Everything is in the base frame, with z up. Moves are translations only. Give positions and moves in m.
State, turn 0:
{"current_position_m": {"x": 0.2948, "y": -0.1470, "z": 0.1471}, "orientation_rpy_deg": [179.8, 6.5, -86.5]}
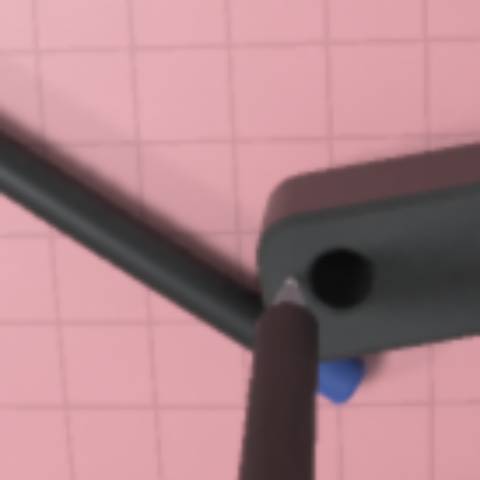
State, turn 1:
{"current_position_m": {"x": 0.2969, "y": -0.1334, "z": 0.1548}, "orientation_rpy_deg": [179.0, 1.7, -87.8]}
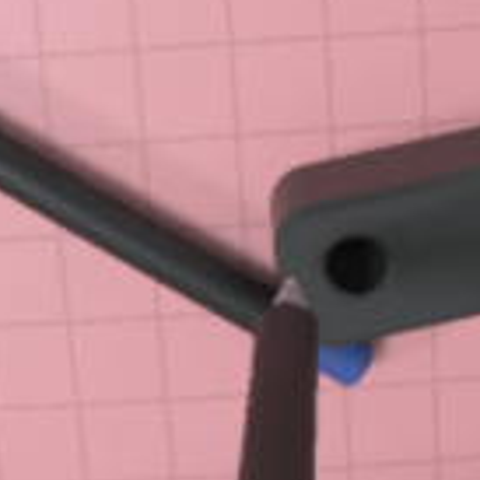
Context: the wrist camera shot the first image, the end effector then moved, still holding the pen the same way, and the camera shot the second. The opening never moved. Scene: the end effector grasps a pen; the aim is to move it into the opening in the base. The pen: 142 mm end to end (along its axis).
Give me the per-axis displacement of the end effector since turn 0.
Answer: {"x": 0.0021, "y": 0.0136, "z": 0.0077}
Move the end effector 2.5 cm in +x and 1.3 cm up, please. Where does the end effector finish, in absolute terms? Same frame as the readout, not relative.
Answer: {"x": 0.3219, "y": -0.1334, "z": 0.1678}
